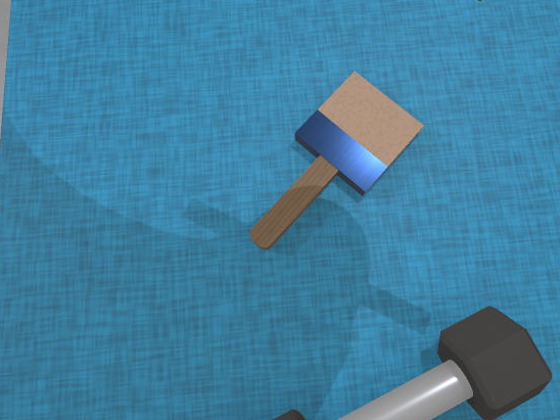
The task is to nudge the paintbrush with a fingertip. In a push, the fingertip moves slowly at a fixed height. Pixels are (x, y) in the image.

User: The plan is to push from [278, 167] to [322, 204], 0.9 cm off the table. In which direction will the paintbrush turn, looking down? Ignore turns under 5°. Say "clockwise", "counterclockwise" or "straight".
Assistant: counterclockwise
